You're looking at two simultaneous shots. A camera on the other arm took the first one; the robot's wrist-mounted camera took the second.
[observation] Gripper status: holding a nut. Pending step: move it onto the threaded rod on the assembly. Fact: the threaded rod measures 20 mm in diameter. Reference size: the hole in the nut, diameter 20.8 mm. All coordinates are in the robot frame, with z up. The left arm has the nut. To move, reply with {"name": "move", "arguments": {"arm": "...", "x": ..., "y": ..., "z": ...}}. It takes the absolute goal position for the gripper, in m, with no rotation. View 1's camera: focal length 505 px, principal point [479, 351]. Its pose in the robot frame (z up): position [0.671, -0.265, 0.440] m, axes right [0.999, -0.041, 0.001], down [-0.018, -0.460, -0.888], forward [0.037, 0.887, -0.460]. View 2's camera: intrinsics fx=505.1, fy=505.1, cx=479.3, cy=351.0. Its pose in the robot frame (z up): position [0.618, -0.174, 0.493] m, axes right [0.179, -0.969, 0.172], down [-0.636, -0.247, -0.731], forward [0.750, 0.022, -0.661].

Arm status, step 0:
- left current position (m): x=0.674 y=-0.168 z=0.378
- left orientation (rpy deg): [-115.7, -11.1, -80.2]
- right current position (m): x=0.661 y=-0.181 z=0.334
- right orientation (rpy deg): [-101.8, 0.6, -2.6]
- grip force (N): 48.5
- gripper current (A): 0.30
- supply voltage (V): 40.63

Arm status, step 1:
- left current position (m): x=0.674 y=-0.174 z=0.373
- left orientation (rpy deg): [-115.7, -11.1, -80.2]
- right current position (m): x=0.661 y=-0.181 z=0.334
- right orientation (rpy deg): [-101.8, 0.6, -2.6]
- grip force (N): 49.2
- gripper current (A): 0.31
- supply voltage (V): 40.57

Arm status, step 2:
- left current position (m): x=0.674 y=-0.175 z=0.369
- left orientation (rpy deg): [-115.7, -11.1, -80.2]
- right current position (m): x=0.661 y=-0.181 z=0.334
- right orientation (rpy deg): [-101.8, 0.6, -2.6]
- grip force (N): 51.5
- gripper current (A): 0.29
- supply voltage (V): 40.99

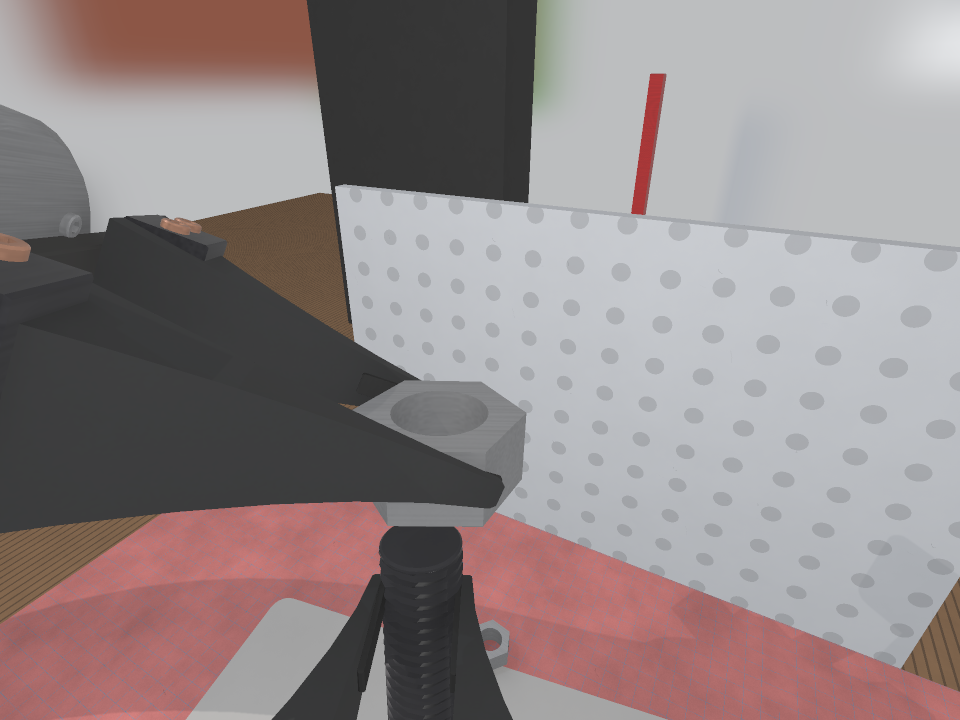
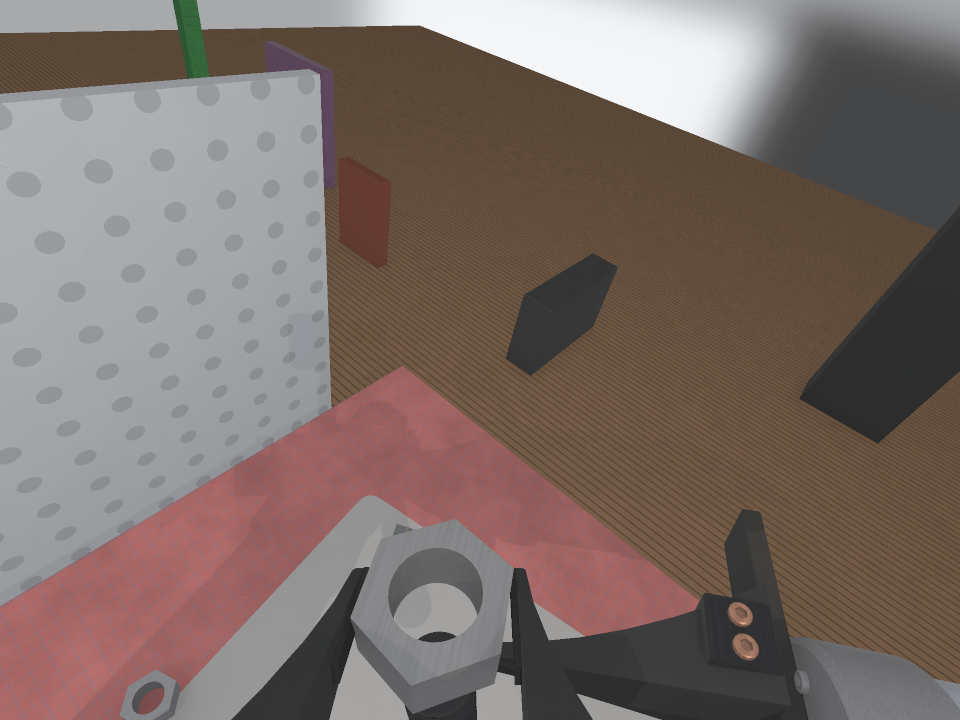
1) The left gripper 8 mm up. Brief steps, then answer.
Now at x=0.674 y=-0.175 z=0.369
Move by x=0.000 y=0.000 z=0.008
x: 0.674 + 0.000 = 0.674
y: -0.175 + 0.000 = -0.175
z: 0.369 + 0.008 = 0.377
Answer: {"name": "move", "arguments": {"arm": "left", "x": 0.674, "y": -0.175, "z": 0.377}}
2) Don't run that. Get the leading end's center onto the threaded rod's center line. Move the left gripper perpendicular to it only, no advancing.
{"name": "move", "arguments": {"arm": "left", "x": 0.670, "y": -0.175, "z": 0.369}}
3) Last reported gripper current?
0.29 A
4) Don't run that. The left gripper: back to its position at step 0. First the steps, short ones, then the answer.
Now at x=0.674 y=-0.175 z=0.369
Move by x=0.000 y=0.007 z=0.009
x: 0.674 + 0.000 = 0.674
y: -0.175 + 0.007 = -0.168
z: 0.369 + 0.009 = 0.378
Answer: {"name": "move", "arguments": {"arm": "left", "x": 0.674, "y": -0.168, "z": 0.378}}
